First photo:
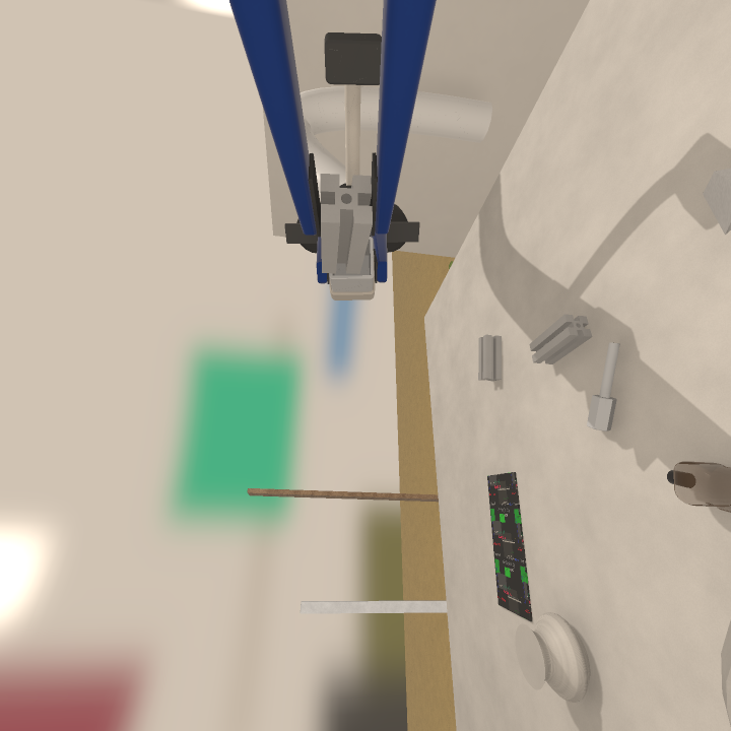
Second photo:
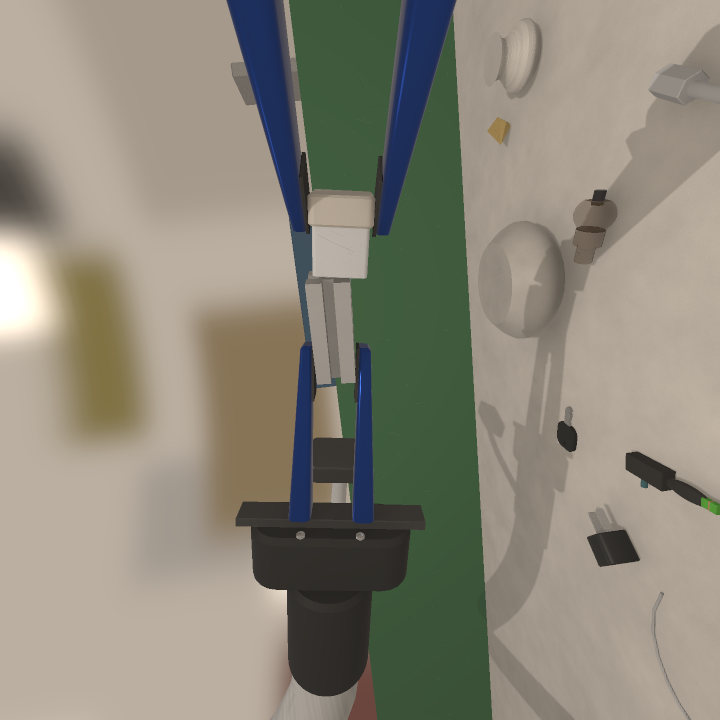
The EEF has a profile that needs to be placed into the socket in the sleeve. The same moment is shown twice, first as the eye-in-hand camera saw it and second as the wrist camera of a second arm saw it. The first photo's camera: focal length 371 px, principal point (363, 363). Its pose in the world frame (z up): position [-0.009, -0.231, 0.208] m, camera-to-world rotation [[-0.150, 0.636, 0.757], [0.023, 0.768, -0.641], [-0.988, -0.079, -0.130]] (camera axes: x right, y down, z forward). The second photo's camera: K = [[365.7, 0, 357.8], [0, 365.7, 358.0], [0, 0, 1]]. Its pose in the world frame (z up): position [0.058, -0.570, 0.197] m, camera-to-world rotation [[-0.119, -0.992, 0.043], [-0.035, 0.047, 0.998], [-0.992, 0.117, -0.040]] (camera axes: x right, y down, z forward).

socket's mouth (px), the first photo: (351, 257)
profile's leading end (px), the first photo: (340, 255)
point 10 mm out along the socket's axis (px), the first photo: (350, 248)
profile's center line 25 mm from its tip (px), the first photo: (343, 233)
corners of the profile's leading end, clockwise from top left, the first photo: (321, 236), (359, 237), (359, 273), (321, 273)
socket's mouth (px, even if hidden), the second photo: (340, 270)
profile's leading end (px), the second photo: (328, 276)
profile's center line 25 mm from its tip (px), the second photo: (332, 325)
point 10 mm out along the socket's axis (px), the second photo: (340, 291)
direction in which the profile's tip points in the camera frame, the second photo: [-0.04, -0.86, -0.50]
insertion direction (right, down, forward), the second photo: [0.04, -0.88, -0.48]
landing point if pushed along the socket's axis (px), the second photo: (328, 270)
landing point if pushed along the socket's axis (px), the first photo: (341, 257)
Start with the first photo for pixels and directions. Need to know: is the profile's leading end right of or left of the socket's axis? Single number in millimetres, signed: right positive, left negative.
-5.5
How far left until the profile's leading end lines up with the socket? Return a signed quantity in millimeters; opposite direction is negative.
-5.5
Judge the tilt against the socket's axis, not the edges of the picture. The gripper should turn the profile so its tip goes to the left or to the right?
So the tip goes to the right.
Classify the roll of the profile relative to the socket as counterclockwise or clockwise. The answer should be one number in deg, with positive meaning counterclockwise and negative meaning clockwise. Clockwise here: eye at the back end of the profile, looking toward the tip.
0.0
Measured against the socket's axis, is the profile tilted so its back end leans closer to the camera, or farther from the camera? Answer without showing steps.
closer
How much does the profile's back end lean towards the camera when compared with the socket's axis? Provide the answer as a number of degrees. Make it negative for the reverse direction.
1.8
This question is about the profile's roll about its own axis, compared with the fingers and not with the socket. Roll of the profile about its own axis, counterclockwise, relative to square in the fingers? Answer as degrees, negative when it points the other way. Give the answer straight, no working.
-0.1
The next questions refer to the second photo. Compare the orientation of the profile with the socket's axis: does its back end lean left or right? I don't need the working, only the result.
right
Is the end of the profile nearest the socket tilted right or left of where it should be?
left
